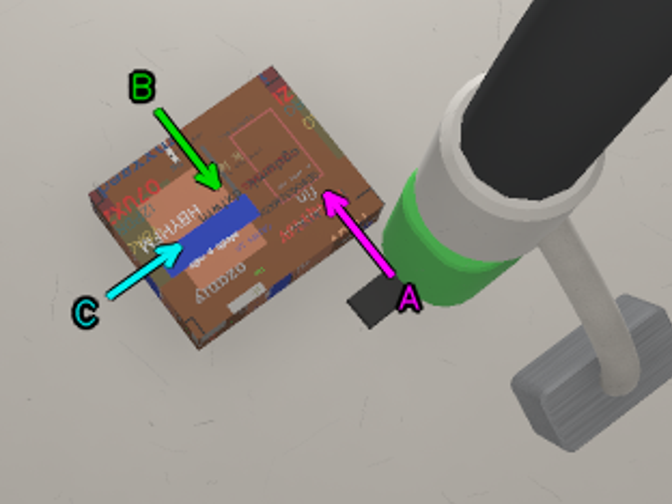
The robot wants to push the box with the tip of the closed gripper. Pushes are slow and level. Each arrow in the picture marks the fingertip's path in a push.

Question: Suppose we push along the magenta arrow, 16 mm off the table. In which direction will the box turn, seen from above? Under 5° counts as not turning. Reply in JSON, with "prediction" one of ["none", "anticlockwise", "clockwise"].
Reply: {"prediction": "anticlockwise"}
